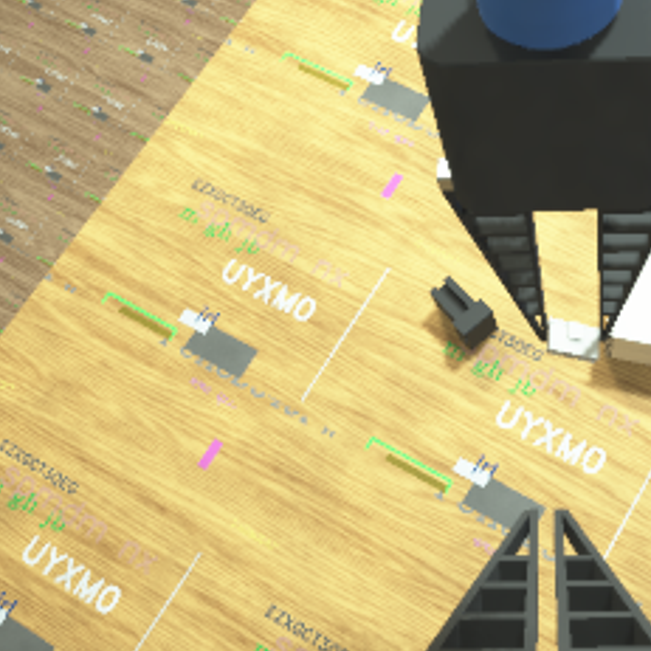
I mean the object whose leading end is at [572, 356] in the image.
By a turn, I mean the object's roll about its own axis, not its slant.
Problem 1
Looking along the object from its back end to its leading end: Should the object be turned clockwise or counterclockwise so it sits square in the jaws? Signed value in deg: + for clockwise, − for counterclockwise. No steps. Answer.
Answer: 26.4
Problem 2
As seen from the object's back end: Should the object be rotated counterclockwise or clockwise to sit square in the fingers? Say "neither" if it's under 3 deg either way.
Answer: clockwise
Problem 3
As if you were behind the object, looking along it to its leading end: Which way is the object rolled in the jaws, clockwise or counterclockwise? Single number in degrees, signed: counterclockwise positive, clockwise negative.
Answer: 26.4
